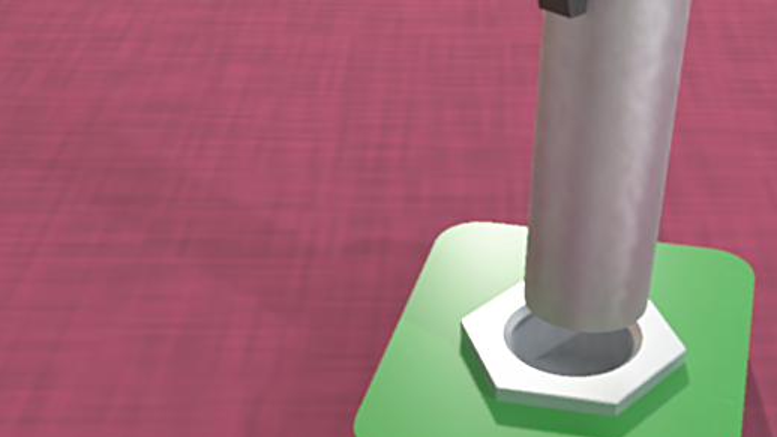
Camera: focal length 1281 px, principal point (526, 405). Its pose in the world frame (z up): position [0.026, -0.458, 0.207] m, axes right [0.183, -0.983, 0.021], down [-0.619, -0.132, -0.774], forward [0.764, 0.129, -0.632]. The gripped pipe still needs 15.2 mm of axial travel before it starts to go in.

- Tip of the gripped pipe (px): (585, 298)
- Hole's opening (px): (572, 334)
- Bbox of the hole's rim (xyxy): [510, 298, 634, 372]
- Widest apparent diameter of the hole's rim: 125 px
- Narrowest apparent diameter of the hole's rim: 73 px
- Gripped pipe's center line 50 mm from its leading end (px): (607, 90)
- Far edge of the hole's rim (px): (574, 298)
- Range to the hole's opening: 30.9 cm
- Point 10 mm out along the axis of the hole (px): (574, 299)
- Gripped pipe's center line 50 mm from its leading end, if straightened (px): (597, 95)
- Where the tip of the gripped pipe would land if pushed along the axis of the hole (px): (582, 351)
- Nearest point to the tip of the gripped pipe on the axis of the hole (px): (575, 281)

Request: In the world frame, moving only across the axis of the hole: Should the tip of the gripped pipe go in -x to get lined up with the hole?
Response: No

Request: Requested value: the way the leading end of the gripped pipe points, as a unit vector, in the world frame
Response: [-0.06, 0.03, -1.00]

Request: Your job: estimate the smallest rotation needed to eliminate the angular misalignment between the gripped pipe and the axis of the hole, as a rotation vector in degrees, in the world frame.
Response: [-2, -4, 0]

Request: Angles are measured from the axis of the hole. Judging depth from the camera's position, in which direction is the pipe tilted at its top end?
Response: Away from the camera's position

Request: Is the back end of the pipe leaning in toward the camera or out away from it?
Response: away

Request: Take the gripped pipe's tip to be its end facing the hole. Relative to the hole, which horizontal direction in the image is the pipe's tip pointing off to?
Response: Left

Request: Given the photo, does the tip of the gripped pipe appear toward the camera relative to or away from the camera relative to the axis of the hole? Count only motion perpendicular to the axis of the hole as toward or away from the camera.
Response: Toward

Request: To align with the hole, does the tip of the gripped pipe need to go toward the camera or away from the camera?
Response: Away

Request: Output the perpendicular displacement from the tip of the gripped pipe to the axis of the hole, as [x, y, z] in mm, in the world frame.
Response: [6.4, 3.3, 0.0]
